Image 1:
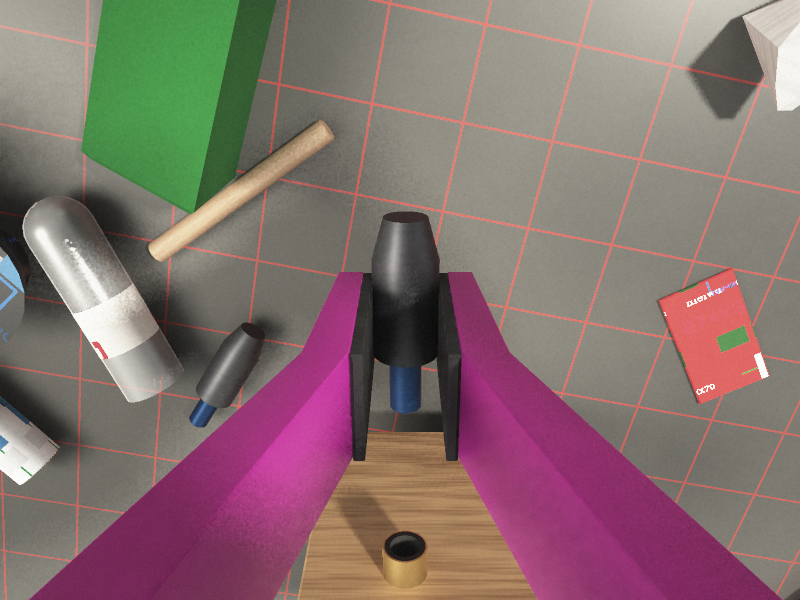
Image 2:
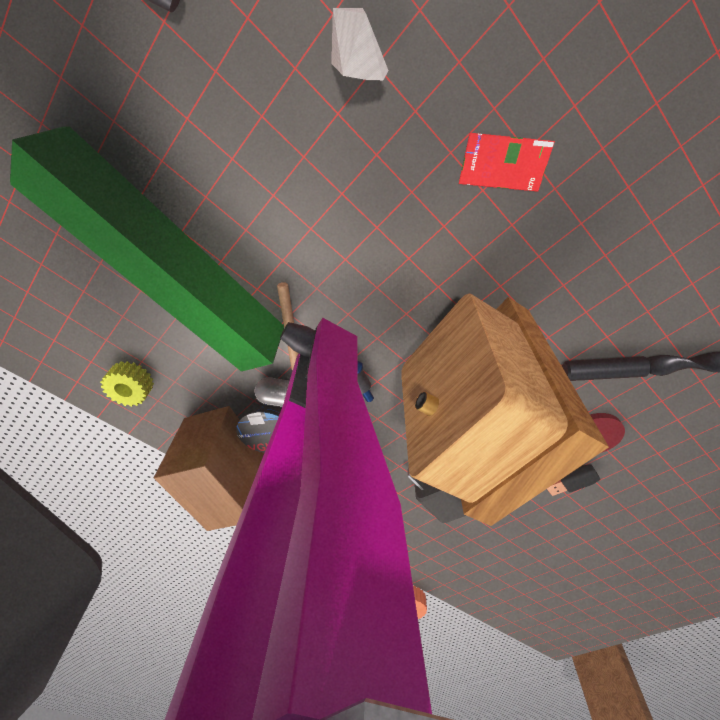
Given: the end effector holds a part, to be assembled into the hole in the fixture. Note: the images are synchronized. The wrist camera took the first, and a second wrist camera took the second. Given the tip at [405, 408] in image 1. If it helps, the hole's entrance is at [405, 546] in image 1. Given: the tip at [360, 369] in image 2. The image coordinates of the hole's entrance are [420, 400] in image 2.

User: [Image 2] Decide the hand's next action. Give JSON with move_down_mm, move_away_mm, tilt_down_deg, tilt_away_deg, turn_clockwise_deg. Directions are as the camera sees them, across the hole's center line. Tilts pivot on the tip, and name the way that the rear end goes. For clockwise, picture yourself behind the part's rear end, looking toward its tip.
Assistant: {"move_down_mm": 0.1, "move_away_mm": 0.1, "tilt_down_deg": 0, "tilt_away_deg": 0, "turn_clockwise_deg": 0}
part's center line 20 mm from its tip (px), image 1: [405, 303]
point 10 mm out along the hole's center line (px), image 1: [404, 503]
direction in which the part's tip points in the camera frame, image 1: [0.00, 0.93, 0.38]
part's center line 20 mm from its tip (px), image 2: [317, 347]
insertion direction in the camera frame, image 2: [0.85, 0.44, 0.29]
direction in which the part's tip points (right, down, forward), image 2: [0.85, 0.44, 0.29]
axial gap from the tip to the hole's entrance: 30.6 mm
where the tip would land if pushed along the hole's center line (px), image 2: [421, 400]
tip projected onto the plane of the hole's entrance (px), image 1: [405, 546]
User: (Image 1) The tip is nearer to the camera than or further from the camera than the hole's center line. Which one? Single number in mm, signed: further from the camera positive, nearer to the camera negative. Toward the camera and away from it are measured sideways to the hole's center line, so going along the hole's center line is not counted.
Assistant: -0.1
